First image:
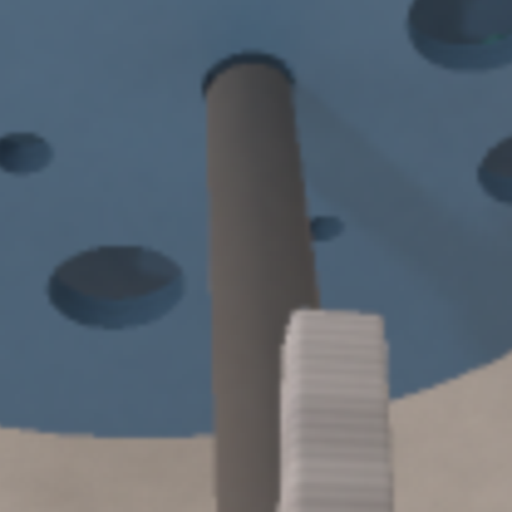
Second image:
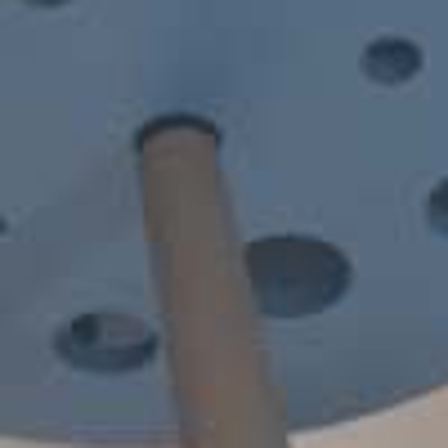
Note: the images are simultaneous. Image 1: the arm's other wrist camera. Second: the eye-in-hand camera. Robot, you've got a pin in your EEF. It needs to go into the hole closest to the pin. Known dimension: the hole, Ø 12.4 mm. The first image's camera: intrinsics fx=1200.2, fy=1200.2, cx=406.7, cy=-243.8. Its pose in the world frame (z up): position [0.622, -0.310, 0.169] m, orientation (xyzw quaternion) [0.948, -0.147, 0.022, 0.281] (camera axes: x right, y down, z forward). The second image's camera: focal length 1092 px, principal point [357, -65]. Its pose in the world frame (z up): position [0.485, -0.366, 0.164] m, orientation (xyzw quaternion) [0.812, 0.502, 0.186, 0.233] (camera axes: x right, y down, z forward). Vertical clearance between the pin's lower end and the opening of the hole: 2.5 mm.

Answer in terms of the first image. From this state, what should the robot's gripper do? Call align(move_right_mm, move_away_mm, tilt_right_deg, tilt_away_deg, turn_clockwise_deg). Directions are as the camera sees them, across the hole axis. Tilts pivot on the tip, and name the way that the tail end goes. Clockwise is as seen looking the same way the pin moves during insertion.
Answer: align(0.1, 0.0, -2, 12, 0)
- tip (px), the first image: [249, 100]
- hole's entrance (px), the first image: [249, 86]
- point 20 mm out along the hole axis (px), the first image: [252, 207]
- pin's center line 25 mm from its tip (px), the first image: [259, 228]
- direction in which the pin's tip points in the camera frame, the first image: [-0.17, -0.34, 0.92]
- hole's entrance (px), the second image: [178, 146]
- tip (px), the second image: [177, 158]
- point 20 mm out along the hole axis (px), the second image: [168, 258]
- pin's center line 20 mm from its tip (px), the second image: [199, 271]
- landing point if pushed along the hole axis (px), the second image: [178, 146]
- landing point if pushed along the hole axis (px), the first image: [249, 86]
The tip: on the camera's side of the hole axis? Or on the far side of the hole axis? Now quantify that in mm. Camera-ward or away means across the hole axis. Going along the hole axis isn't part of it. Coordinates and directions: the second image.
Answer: 0 mm
